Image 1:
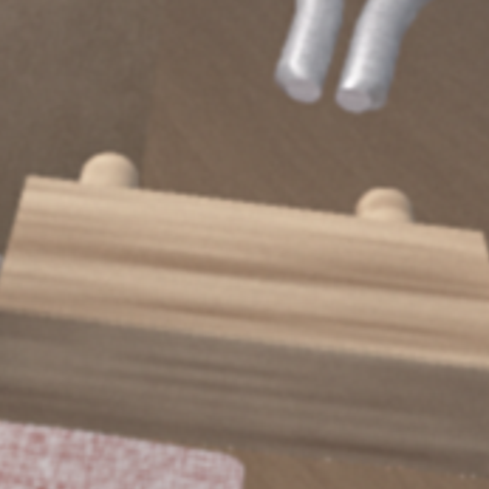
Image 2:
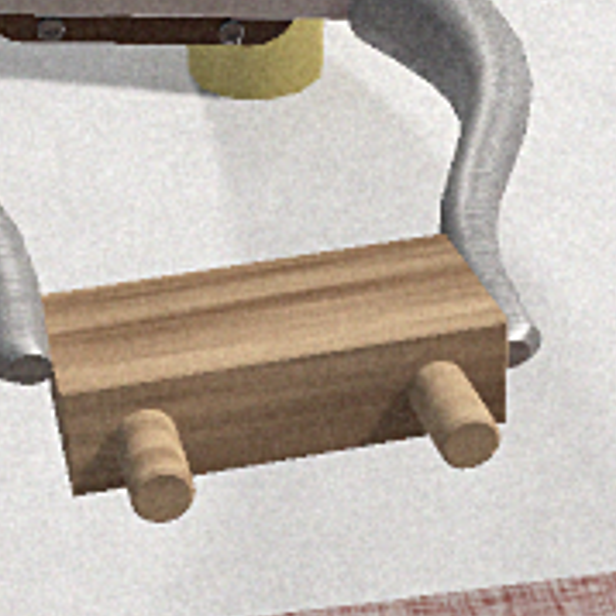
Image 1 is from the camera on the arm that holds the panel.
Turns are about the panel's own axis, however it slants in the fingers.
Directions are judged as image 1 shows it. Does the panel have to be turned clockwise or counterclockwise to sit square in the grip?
Counterclockwise
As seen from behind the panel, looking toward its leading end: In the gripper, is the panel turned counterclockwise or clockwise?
Clockwise
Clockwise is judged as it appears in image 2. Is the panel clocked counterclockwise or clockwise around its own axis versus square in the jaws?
Counterclockwise
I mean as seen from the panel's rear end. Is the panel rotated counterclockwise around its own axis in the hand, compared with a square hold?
No
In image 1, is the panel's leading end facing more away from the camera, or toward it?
Away
